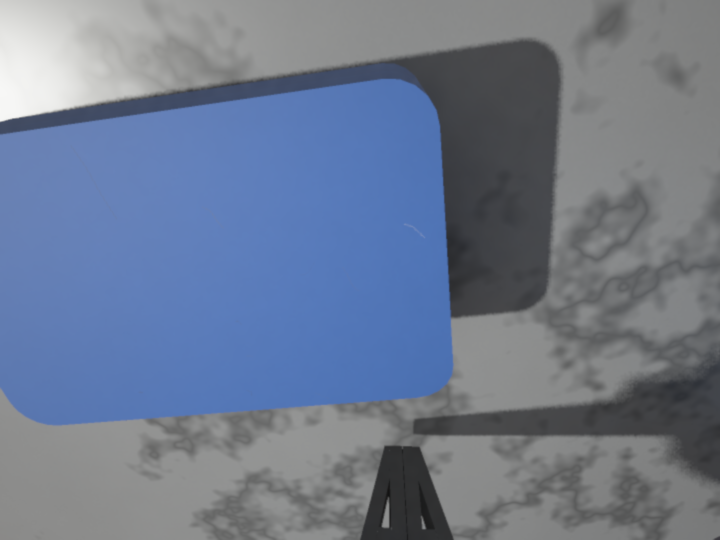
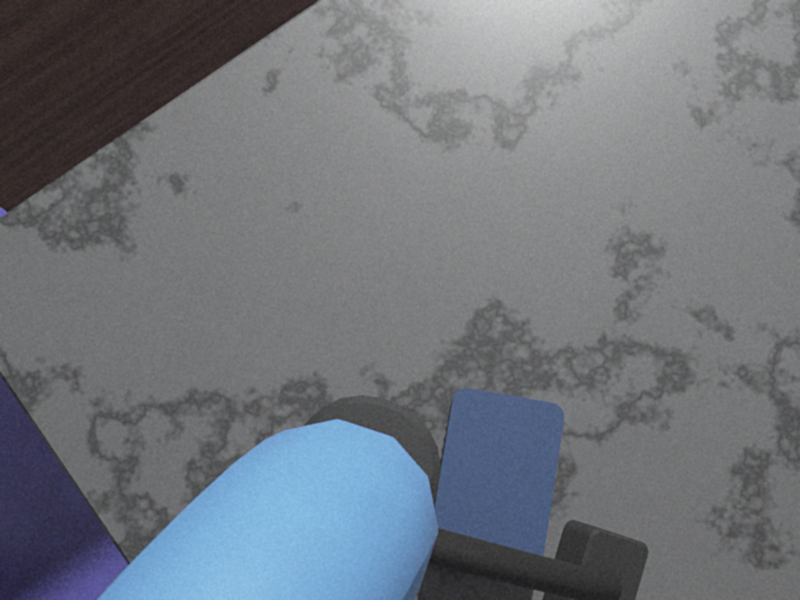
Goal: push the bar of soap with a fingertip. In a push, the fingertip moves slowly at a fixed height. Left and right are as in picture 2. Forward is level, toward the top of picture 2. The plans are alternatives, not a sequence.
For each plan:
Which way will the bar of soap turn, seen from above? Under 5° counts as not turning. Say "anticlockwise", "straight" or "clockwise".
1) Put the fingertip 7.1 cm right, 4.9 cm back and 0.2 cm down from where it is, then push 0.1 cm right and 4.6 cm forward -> straight
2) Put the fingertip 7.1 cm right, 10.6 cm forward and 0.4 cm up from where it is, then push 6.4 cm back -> straight
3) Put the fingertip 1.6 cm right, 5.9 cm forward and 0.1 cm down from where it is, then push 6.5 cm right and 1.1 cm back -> clockwise
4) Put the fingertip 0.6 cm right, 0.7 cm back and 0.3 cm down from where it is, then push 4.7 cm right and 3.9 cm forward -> clockwise
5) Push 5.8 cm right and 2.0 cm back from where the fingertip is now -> anticlockwise
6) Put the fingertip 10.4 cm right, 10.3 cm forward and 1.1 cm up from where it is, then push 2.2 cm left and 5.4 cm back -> straight
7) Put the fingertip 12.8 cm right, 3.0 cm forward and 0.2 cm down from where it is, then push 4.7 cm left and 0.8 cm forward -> anticlockwise
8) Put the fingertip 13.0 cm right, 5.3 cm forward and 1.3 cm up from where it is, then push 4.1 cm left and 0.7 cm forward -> anticlockwise
